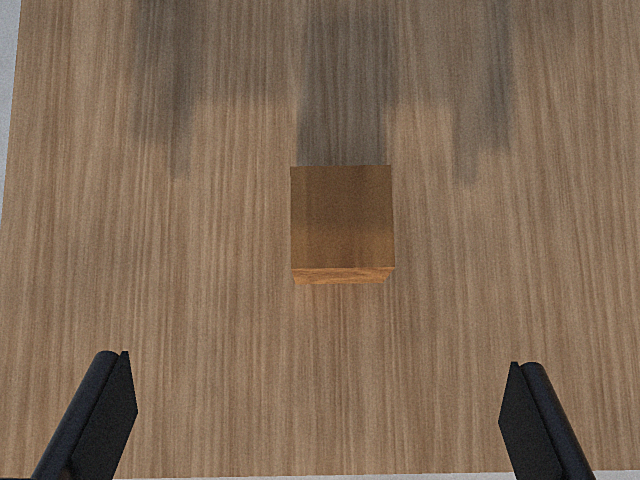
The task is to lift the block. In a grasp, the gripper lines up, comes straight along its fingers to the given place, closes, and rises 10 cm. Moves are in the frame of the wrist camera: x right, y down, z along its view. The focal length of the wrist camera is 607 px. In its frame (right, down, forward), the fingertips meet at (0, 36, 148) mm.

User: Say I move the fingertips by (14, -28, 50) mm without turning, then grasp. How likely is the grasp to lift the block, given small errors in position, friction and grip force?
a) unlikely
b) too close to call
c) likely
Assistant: c
